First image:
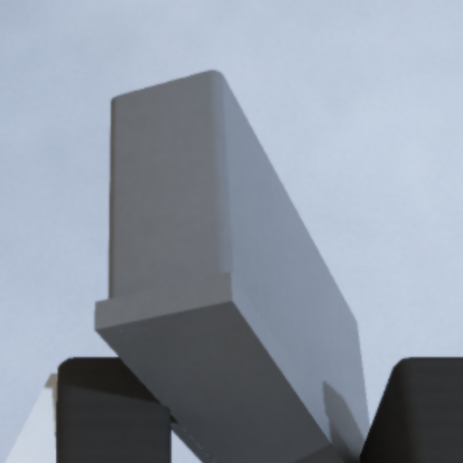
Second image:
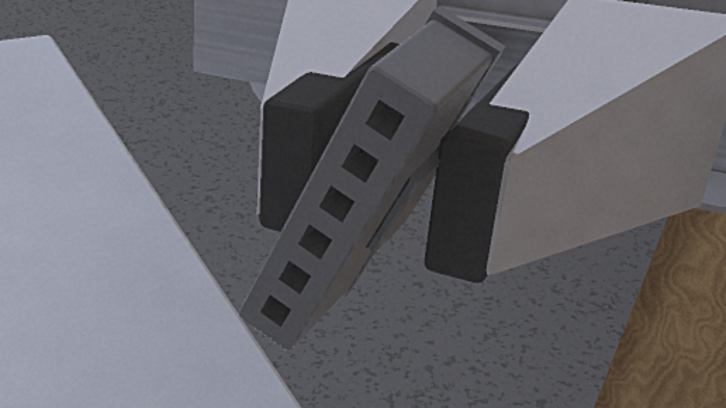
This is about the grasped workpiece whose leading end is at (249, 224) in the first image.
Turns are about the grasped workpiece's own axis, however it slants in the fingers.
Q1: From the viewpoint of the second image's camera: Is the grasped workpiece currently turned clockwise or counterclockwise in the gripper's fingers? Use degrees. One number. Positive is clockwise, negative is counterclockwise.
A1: 23

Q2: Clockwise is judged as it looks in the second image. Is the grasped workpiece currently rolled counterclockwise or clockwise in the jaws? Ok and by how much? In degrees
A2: Clockwise, 23 degrees

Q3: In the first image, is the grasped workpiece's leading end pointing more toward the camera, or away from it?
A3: Away

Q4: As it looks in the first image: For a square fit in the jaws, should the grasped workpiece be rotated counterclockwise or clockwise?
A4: Clockwise

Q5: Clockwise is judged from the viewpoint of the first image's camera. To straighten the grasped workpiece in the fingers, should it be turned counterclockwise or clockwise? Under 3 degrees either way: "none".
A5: Clockwise
